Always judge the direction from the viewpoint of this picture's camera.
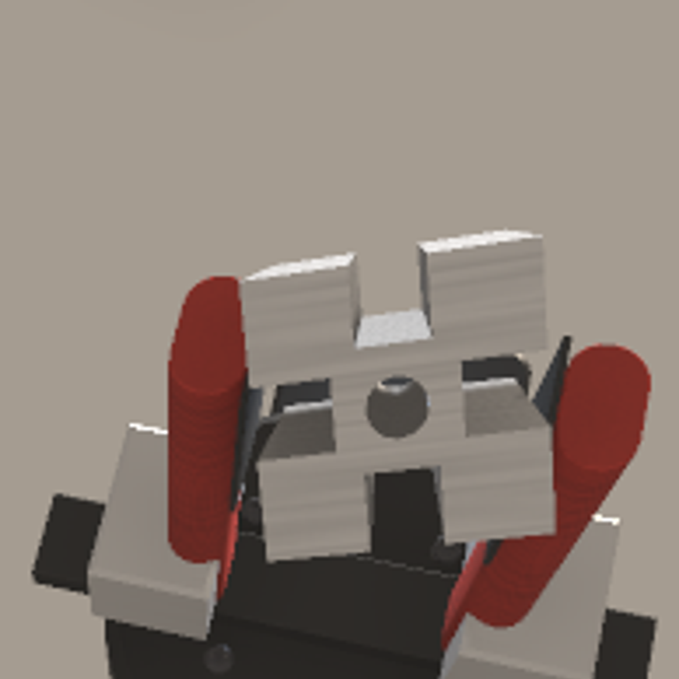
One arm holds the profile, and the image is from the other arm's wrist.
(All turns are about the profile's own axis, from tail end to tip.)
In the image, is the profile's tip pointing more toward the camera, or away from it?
toward

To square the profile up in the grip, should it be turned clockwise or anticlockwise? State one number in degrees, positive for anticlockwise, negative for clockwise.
-18

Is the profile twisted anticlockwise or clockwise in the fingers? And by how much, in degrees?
18° anticlockwise
